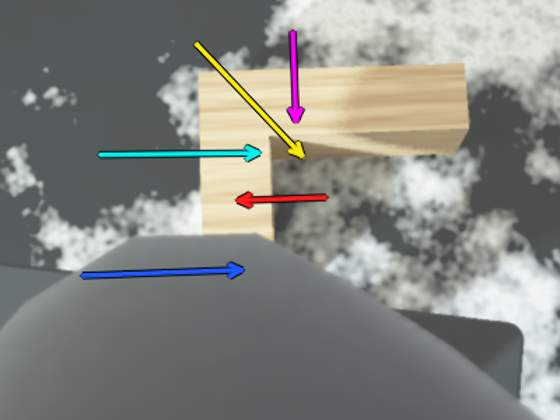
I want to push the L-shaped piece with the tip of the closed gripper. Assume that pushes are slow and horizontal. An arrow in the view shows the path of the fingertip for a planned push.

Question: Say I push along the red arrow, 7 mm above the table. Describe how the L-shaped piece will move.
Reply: It slides, and turns clockwise by about 10° (seen from above).
